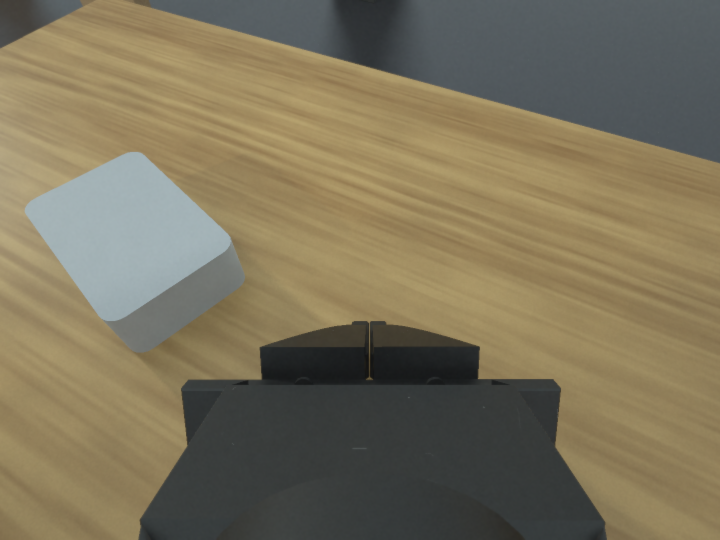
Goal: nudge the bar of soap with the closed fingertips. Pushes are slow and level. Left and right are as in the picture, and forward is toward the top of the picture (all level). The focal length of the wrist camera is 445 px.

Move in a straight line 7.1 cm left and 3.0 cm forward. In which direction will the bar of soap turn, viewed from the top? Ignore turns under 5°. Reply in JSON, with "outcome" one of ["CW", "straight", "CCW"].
{"outcome": "straight"}
